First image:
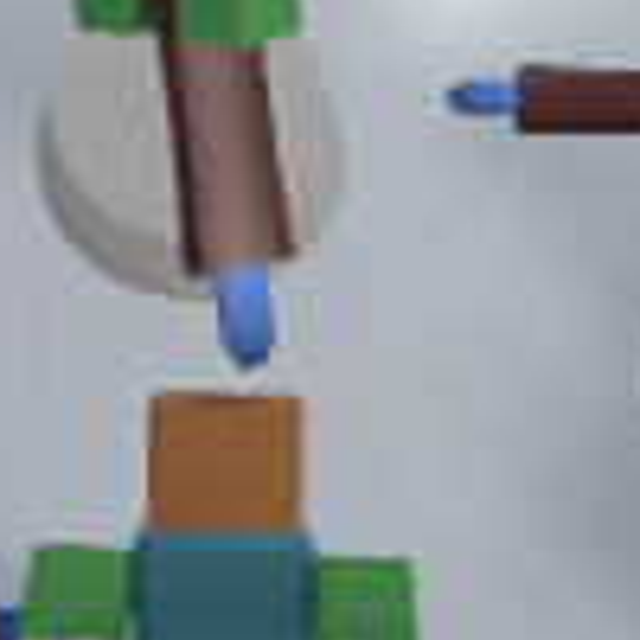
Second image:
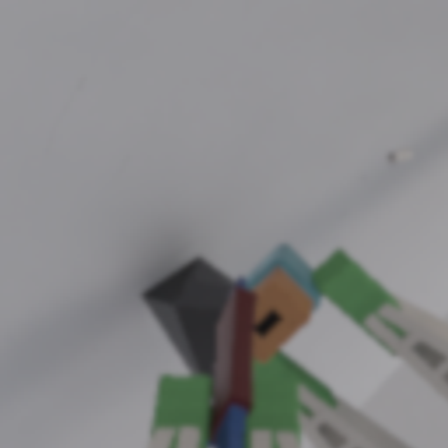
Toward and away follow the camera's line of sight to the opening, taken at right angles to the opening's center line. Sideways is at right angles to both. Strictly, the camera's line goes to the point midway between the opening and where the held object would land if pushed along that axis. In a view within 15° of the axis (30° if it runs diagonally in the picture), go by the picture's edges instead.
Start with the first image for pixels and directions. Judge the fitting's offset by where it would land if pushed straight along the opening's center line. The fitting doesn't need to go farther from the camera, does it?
No, it doesn't.

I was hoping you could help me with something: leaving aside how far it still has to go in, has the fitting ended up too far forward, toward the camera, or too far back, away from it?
back

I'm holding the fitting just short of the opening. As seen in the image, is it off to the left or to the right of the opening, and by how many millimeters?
To the right, 2 mm

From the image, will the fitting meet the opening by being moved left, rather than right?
Yes

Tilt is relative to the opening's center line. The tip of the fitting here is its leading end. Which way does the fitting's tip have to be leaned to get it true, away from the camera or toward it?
Toward

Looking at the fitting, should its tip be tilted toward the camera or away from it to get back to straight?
toward

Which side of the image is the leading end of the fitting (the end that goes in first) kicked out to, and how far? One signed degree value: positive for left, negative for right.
-8°

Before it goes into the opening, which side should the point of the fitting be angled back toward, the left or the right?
It should be angled back toward the left.

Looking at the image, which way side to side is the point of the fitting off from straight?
Right
